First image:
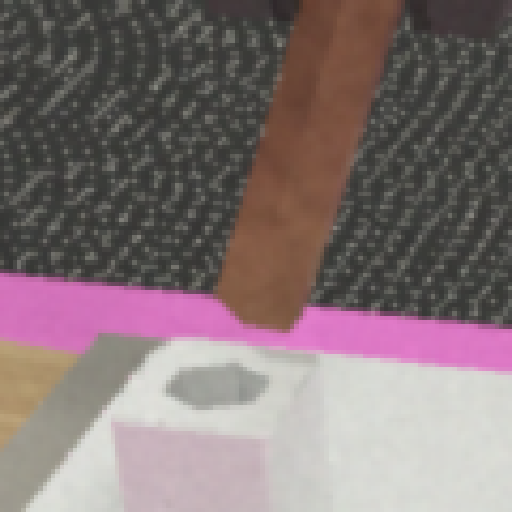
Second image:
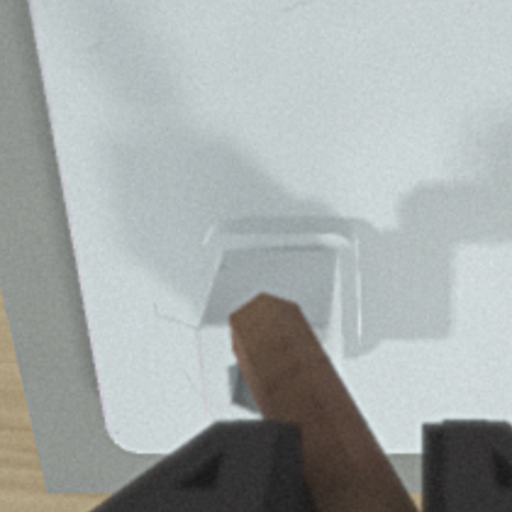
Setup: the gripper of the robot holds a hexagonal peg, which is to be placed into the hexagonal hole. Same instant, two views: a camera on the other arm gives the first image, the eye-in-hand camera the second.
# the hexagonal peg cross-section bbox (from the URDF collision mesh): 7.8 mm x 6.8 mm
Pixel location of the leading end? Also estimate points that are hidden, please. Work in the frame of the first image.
(259,305)
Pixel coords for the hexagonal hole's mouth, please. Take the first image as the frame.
(217,384)
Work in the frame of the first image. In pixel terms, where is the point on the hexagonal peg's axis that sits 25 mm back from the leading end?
(346,24)
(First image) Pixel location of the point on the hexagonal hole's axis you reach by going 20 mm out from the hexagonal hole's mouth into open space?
(192,139)
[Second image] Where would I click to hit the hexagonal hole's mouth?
(266,385)
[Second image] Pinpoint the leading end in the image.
(264,326)
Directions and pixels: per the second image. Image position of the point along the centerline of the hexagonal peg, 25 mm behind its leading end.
(343,479)
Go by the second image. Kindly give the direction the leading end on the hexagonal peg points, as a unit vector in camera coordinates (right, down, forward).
[-0.36, -0.48, 0.80]
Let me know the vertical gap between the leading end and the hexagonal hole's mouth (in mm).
2.8 mm
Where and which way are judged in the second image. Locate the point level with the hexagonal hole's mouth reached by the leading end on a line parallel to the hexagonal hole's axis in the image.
(267,312)
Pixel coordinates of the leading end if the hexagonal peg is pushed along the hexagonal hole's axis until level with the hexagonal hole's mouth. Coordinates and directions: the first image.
(262,337)
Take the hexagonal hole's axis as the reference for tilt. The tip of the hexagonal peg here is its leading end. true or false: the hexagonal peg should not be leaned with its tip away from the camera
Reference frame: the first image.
true
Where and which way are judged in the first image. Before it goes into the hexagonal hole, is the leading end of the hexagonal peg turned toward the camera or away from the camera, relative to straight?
away
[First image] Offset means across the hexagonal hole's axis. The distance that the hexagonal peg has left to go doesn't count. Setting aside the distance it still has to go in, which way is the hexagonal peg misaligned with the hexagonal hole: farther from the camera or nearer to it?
Farther
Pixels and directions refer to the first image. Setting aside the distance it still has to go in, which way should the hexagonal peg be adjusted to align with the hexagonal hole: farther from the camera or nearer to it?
Nearer
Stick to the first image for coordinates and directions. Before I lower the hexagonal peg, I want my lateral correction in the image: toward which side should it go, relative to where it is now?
The left.
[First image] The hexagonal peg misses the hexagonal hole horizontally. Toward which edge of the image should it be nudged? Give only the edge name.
left
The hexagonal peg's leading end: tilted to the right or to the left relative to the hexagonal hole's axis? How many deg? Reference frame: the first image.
Left, 20°
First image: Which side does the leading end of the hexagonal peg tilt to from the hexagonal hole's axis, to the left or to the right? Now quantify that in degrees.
Left, 20°
